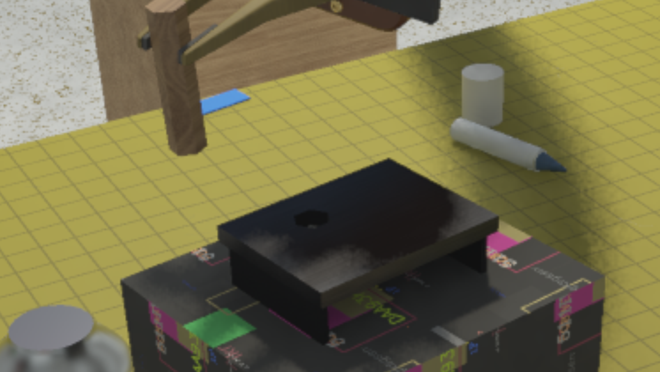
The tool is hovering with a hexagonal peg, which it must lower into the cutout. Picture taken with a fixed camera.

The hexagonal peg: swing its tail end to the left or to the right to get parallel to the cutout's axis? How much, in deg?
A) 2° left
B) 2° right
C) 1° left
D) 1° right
B
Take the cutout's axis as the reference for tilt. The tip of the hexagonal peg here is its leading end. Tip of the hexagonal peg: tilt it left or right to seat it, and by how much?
Left by 2°
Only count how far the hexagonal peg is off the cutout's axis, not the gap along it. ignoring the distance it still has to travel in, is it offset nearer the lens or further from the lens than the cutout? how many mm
nearer the lens, 4.8 mm
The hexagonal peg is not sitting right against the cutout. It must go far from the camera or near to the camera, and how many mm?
Far from the camera, by 4.8 mm.
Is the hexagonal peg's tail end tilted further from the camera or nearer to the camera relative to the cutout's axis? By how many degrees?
Nearer, 2°
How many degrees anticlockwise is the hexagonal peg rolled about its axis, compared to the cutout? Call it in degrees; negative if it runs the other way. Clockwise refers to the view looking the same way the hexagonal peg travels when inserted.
24
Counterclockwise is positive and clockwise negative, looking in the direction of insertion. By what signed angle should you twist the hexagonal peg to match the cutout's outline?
-24°
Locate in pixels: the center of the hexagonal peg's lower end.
(188, 147)
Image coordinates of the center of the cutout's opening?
(311, 218)
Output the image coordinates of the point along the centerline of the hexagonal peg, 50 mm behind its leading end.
(166, 10)
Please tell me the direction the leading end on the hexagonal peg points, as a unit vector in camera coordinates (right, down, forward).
[0.09, 0.76, 0.64]
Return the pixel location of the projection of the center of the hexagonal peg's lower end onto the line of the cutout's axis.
(306, 132)
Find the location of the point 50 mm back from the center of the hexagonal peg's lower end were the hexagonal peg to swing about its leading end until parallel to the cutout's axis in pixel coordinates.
(172, 7)
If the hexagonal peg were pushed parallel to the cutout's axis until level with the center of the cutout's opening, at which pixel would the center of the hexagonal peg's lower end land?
(198, 234)
